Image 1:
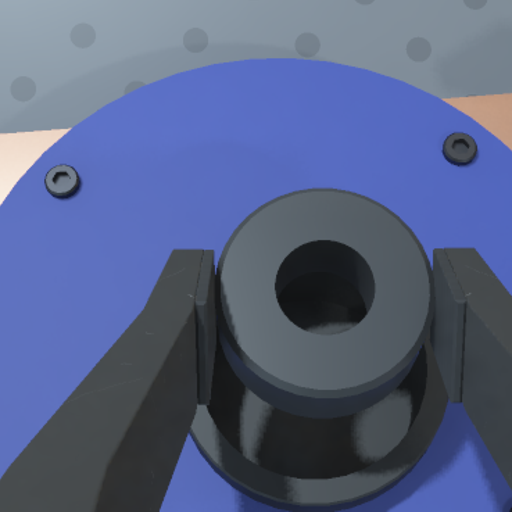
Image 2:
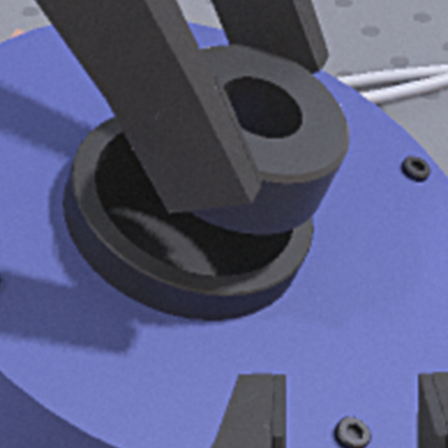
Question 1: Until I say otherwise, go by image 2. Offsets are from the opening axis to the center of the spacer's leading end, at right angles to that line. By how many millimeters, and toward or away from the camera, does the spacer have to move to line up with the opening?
1.3 mm away from the camera.
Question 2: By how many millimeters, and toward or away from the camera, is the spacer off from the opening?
1.3 mm toward the camera.
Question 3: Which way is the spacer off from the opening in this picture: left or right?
right
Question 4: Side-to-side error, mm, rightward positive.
4.5 mm
